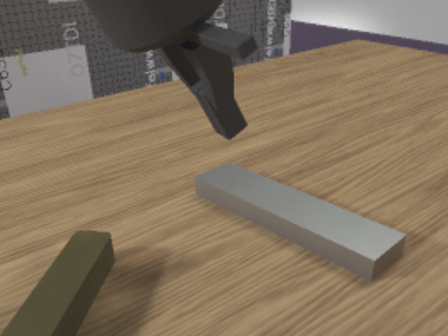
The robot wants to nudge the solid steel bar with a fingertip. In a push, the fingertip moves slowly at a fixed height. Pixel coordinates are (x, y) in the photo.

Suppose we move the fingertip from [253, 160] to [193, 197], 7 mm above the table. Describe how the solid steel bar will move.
It slides, and turns counterclockwise by about 35° (seen from above).
